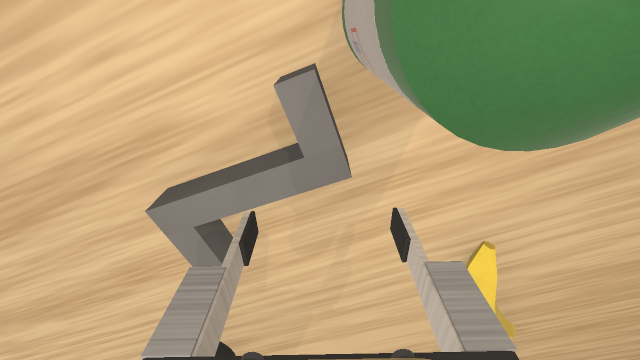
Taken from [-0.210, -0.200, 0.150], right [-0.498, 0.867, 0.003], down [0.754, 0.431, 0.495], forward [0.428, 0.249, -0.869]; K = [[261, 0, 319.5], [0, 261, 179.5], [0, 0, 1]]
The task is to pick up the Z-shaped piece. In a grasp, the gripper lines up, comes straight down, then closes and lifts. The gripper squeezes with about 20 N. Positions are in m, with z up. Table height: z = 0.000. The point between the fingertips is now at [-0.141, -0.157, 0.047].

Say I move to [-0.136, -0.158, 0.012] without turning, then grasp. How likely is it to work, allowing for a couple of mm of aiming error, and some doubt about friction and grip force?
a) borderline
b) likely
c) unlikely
c

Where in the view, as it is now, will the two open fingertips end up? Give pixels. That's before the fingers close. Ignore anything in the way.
[263, 190] and [371, 187]

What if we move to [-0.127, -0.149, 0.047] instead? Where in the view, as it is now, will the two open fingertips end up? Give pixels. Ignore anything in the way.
[261, 244] and [387, 241]
